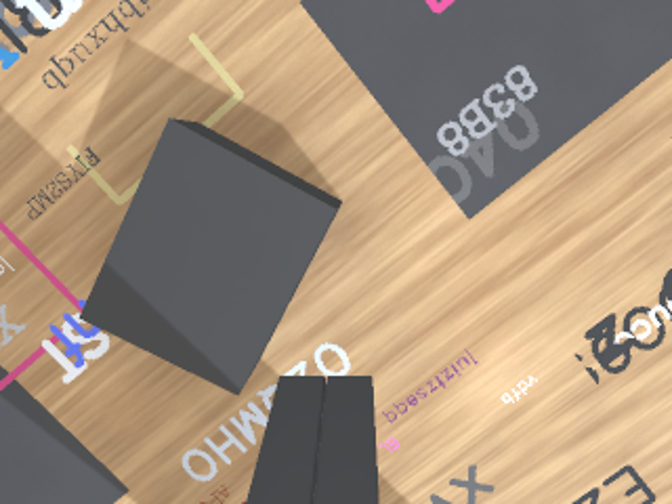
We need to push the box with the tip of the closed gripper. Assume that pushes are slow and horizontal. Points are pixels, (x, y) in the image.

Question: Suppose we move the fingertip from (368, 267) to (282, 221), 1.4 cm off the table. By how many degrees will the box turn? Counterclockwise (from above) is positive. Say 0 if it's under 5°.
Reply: 21
